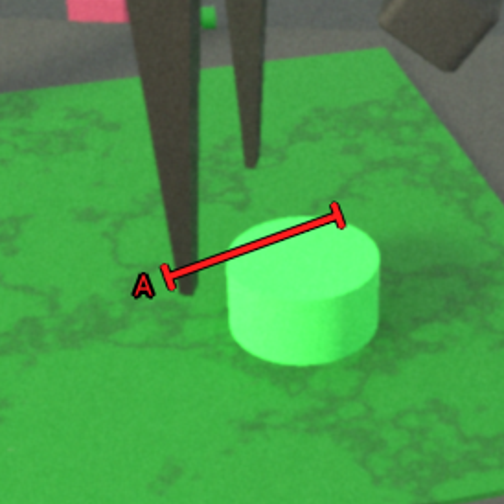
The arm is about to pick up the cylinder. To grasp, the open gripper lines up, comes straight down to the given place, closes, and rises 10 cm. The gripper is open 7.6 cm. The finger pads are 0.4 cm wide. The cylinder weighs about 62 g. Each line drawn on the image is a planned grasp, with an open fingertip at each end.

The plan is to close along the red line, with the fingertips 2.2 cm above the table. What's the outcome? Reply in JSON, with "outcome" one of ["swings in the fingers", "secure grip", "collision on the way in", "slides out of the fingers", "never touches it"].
{"outcome": "slides out of the fingers"}
